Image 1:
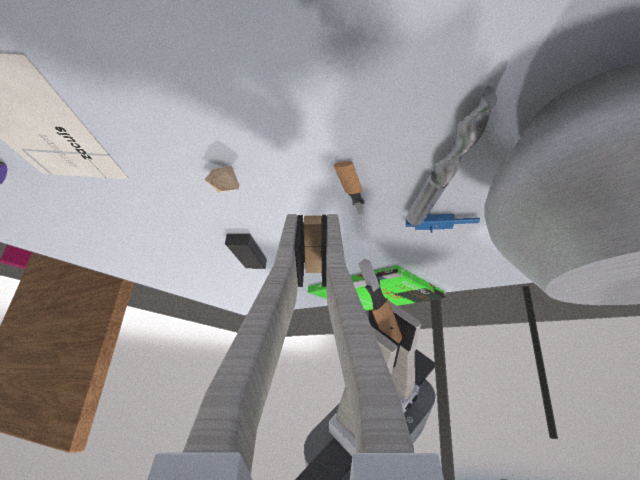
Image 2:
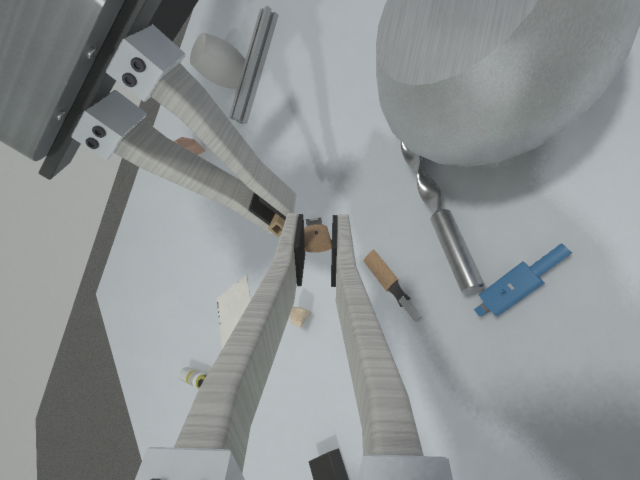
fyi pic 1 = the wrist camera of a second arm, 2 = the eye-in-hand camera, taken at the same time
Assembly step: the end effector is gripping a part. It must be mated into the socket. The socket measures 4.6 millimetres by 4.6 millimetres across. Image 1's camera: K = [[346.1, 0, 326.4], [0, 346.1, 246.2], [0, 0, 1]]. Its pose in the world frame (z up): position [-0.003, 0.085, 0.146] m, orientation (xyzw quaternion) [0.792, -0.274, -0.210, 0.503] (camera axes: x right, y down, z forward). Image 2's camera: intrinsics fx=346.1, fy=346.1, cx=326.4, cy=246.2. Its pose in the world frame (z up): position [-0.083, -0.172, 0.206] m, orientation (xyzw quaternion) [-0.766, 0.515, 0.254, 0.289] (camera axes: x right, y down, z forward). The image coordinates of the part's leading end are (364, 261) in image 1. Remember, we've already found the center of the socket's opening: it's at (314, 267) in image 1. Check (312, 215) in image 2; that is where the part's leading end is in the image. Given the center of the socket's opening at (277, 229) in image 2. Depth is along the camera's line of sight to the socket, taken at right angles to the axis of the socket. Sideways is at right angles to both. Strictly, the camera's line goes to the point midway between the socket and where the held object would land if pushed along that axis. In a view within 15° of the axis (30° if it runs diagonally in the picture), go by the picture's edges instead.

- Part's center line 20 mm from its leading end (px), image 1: (376, 295)
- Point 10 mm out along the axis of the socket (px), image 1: (314, 285)
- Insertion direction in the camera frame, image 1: [-0.01, -0.84, -0.54]
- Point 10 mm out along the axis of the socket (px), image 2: (272, 239)
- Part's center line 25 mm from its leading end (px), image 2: (315, 227)
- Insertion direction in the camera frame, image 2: [0.12, -0.58, 0.80]
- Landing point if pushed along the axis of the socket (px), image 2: (313, 213)
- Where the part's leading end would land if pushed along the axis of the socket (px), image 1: (364, 259)
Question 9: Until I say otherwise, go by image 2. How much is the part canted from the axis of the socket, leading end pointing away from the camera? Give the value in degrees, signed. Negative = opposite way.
20
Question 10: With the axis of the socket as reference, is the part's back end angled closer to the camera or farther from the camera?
Closer
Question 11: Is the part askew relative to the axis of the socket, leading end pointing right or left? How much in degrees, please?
5° left
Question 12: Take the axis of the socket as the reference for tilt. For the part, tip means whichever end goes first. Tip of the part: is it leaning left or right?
Left.
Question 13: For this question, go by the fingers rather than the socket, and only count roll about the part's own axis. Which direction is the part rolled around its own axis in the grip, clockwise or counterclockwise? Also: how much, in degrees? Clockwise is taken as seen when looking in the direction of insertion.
Can't tell exactly from this view: somewhere between 1° clockwise and 30° counterclockwise. I'd look again from closer, or from another side.
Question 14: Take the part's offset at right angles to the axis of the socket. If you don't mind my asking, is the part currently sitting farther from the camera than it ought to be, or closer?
closer
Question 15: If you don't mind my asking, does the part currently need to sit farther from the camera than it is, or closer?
farther
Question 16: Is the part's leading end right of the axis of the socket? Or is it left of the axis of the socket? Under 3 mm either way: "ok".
Right
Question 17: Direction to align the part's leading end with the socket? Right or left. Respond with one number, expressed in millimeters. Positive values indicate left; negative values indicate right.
15
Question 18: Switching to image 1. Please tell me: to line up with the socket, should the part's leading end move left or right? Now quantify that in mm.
22 mm left
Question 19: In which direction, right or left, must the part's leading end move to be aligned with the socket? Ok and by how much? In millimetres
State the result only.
22 mm left
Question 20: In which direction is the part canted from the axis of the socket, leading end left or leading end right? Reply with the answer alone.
Left
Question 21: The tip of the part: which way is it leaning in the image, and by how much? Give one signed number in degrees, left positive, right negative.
20°
